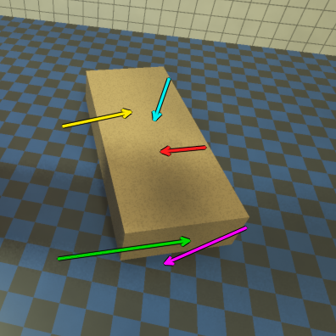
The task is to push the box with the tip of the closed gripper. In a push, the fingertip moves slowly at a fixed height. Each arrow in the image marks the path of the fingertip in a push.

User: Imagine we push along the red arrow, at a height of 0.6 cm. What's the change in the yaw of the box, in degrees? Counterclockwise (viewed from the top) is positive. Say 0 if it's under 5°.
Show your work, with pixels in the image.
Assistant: The push goes from [204, 147] to [162, 151].
In the image, it goes mostly left.
The center of mass is at [146, 142]. Projected to the push's height, it's at [144, 153].
The push's line passes through the center of mass.
Pushing left, through the center of mass, slides it with almost no turn.
Answer: 0
